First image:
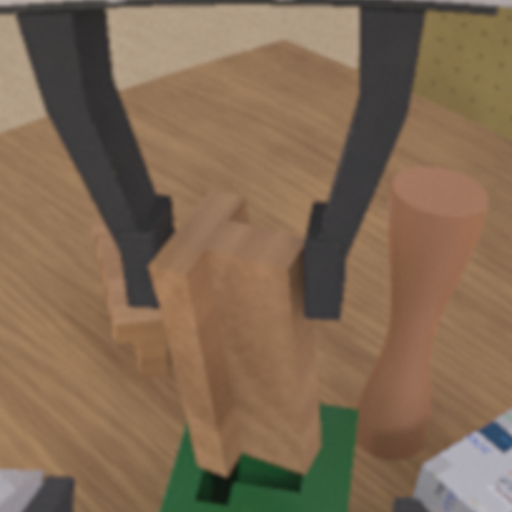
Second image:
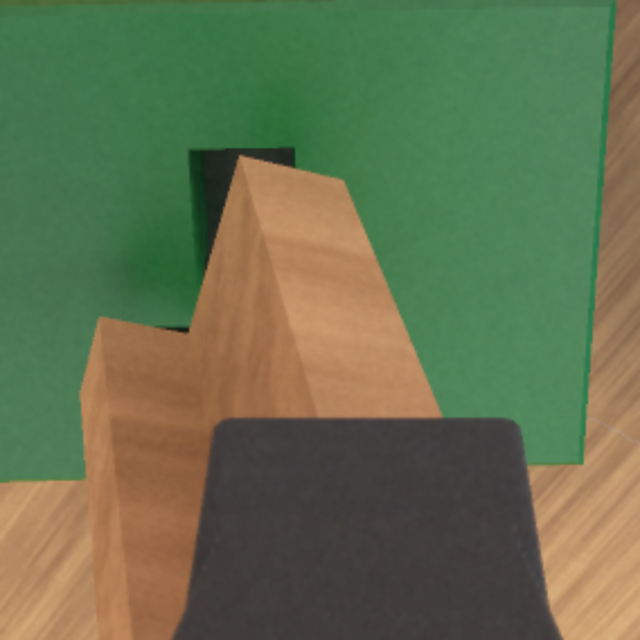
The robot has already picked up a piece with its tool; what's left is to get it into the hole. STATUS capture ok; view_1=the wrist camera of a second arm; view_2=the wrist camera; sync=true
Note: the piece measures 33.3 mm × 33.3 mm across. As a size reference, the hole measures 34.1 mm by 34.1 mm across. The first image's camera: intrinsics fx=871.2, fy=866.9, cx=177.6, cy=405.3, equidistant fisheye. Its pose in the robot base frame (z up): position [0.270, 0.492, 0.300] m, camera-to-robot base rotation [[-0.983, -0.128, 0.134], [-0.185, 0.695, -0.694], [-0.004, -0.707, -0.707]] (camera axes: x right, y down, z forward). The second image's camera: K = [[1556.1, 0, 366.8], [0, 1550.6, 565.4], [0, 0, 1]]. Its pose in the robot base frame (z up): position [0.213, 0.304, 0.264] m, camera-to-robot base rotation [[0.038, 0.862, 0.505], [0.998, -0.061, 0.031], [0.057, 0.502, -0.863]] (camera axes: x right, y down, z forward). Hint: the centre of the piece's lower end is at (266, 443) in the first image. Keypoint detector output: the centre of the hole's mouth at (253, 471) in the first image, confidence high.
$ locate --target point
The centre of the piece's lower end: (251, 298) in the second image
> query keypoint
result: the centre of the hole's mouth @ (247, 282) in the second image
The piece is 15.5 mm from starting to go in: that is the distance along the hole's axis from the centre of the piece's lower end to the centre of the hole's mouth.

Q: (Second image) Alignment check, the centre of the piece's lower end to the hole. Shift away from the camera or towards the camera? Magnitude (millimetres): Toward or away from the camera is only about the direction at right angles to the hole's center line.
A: 3.6 mm away
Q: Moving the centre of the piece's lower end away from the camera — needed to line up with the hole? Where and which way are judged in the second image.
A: Yes
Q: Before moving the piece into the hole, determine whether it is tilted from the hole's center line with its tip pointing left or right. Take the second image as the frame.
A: Left
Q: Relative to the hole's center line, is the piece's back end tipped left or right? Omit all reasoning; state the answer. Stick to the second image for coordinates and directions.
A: Right
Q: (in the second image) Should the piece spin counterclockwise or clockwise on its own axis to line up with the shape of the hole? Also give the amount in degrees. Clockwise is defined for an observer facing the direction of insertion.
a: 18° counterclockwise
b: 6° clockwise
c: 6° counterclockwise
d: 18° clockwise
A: a
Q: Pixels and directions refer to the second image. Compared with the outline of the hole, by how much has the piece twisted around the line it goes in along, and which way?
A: Clockwise, 18°.
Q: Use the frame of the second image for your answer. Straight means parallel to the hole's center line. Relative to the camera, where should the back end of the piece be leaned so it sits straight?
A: Toward the camera
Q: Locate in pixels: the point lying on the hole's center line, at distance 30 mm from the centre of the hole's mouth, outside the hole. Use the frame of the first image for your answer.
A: (259, 409)
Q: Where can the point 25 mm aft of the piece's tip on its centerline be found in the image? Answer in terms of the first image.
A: (260, 395)
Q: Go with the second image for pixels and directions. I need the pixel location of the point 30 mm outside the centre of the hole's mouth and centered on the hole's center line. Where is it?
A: (245, 376)
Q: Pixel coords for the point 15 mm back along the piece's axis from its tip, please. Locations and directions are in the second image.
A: (268, 363)
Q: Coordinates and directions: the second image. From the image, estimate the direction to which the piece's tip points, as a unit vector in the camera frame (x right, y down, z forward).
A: [-0.18, -0.60, 0.78]
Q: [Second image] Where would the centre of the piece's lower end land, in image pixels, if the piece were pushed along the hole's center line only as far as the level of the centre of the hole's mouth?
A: (252, 255)
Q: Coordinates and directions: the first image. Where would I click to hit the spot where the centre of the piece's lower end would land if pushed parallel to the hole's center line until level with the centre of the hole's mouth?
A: (263, 474)
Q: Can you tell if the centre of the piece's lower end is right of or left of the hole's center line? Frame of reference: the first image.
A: Right
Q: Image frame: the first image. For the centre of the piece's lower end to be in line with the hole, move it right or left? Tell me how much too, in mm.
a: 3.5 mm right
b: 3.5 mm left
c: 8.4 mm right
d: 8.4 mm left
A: b
